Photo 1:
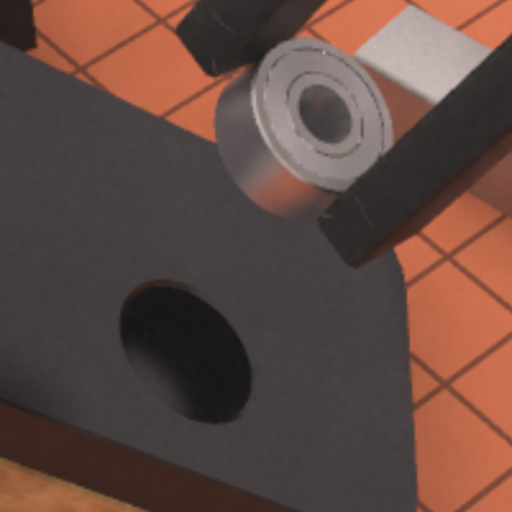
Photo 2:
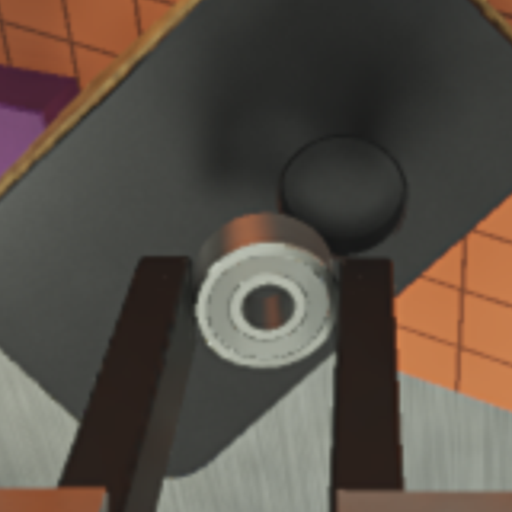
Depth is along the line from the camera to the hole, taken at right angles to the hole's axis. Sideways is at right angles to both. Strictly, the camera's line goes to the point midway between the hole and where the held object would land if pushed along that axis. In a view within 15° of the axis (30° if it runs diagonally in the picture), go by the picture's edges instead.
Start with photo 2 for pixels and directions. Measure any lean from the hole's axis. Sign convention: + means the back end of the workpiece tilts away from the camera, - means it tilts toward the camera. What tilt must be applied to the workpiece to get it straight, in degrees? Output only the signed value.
-9
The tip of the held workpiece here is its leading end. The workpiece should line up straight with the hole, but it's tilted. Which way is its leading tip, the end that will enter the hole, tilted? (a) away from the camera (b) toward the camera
b
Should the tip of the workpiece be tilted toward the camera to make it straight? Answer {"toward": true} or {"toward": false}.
{"toward": false}
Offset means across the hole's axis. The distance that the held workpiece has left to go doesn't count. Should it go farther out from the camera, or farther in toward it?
Farther in toward the camera, 1.9 mm.
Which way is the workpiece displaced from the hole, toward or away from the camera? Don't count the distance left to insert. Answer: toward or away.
away
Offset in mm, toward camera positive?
-1.9 mm
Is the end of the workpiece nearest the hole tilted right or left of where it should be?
left
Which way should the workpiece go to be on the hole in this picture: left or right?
right
